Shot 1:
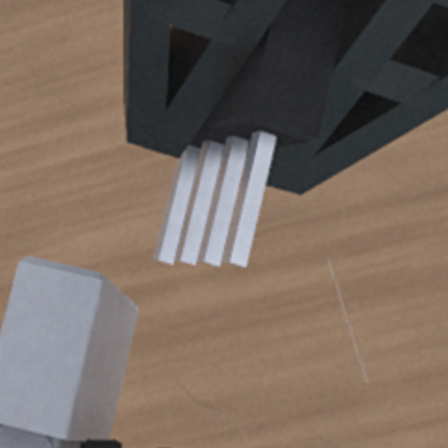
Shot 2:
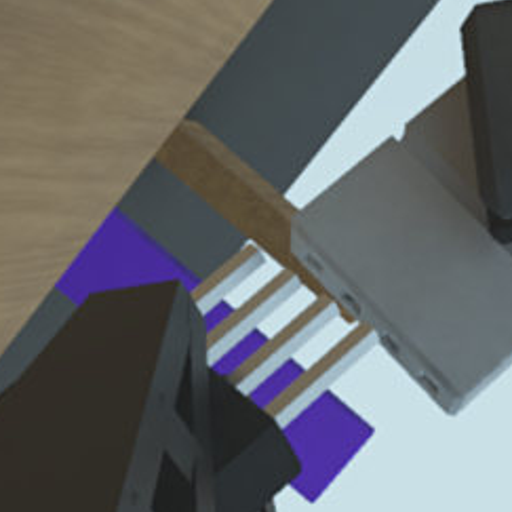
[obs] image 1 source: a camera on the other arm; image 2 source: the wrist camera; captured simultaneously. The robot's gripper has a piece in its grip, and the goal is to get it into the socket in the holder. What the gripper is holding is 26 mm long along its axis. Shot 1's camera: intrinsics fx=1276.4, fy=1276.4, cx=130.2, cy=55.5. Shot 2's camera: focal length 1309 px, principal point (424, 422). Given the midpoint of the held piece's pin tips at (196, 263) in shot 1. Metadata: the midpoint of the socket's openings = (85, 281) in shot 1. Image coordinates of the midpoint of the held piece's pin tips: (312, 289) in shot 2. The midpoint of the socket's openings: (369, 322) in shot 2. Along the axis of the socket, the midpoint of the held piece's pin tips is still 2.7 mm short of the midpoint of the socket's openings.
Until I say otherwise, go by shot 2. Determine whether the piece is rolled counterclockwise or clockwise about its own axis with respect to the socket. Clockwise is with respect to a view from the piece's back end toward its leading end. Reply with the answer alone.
Counterclockwise

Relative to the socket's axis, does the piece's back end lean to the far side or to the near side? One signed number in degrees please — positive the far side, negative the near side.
-1.6

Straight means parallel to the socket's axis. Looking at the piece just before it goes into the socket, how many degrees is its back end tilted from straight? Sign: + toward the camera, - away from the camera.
+1.6°

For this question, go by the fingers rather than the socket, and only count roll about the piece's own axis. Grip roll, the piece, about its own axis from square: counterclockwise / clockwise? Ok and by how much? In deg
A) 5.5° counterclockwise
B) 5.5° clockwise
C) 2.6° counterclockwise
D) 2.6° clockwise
C

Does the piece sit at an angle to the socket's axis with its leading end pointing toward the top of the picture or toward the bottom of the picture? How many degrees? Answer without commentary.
Up, 0.8°

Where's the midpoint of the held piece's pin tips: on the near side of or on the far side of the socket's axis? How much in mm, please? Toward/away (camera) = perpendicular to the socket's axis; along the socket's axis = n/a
Near side, 5.2 mm

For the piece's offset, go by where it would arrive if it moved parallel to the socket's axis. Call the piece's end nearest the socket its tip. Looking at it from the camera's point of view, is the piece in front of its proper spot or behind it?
front
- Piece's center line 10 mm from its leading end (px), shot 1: (234, 106)
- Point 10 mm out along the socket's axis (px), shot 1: (124, 120)
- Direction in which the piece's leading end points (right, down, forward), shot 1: [-0.25, 0.94, -0.24]
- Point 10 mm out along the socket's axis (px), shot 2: (247, 427)
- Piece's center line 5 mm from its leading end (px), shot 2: (247, 346)
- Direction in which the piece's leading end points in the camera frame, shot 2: [0.71, -0.66, 0.26]
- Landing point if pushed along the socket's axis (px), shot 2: (347, 260)
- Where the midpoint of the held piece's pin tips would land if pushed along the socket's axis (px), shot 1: (186, 307)
